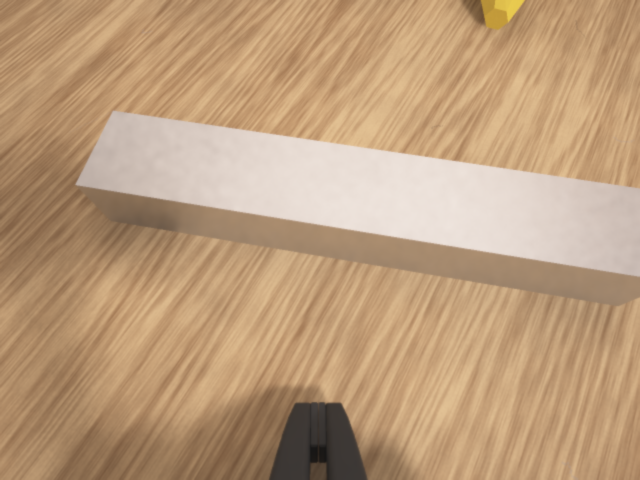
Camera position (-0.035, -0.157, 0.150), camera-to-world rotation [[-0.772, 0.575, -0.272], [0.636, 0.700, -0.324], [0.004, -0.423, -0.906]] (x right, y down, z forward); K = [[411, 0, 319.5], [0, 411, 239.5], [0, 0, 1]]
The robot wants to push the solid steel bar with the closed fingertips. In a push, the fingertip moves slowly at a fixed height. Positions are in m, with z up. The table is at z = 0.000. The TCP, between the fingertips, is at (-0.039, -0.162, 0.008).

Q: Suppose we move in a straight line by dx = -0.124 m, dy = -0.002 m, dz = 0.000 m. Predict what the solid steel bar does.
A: It slides, and turns counterclockwise by about 20° (seen from above).

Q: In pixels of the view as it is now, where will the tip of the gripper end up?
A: (554, 193)

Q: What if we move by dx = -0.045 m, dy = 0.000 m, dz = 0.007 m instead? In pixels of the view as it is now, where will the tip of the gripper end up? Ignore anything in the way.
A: (422, 316)

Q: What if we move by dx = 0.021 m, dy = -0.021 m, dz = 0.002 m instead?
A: (225, 398)

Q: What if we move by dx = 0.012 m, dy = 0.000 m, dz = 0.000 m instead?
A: (287, 437)

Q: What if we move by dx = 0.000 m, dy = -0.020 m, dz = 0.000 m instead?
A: (280, 360)
